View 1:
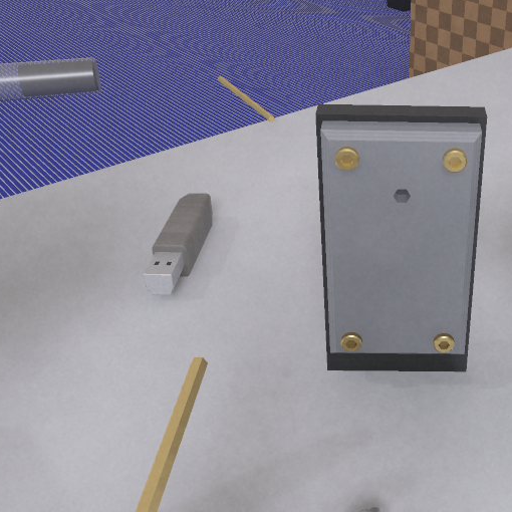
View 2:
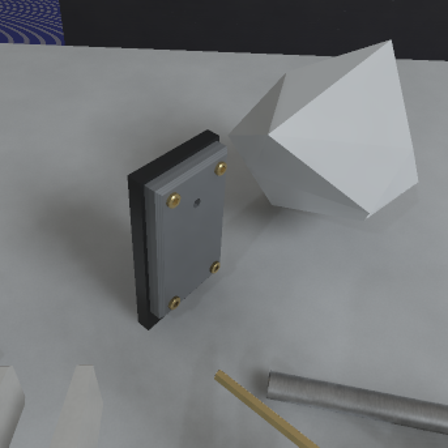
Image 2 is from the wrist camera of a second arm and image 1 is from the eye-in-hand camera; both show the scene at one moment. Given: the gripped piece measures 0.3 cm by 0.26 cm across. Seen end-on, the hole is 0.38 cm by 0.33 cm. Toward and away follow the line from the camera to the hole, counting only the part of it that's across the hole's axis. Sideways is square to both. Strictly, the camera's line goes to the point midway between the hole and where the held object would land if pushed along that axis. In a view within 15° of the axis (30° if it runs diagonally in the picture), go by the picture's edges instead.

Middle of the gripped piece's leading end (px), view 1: (199,362)
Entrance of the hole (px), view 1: (401,196)
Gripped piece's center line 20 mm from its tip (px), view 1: (168,449)
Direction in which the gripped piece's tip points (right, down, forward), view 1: [-0.02, -0.49, 0.87]
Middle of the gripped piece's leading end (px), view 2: (217,374)
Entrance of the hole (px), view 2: (196,203)
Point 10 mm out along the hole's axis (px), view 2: (219,217)
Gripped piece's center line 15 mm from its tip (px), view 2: (263,411)
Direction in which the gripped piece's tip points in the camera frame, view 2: [-0.79, -0.36, 0.49]
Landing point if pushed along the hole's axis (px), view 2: (115,290)
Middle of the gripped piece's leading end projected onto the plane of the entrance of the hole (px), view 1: (242,239)
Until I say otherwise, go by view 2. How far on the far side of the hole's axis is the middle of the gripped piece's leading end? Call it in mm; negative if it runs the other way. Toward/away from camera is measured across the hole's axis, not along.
-9.4
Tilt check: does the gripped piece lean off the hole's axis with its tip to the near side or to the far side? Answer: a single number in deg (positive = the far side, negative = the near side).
+1
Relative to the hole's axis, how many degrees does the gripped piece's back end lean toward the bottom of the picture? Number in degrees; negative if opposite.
-1
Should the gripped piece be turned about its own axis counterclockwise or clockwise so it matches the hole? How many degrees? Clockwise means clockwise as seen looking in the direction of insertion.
2 degrees clockwise
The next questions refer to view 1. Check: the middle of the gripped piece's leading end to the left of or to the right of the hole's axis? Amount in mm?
32.3 mm left
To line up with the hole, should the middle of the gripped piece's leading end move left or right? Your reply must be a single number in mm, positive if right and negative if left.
+32.3
